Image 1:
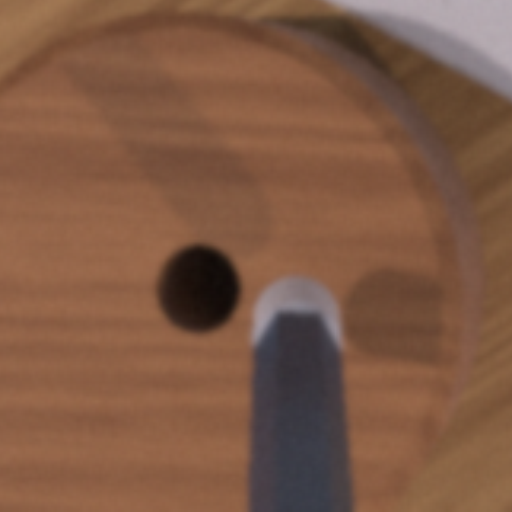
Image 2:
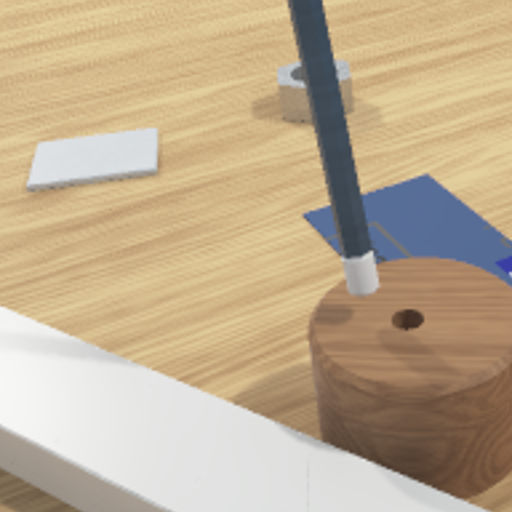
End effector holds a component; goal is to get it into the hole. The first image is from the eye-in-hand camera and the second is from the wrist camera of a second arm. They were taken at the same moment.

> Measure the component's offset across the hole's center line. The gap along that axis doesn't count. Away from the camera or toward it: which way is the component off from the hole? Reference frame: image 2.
away

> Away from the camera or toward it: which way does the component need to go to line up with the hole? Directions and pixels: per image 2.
toward

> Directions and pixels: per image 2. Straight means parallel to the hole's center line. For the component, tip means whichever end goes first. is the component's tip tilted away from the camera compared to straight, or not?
no

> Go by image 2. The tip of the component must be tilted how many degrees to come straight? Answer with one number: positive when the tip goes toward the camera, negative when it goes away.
-11°

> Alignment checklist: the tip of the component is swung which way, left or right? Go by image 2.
right

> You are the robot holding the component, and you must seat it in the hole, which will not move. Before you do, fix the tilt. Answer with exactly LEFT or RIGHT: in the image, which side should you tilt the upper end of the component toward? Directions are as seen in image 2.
RIGHT

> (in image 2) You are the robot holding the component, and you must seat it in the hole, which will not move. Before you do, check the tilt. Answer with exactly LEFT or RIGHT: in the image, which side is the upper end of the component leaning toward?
LEFT

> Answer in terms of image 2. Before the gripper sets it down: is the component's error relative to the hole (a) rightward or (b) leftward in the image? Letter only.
b

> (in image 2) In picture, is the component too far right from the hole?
No
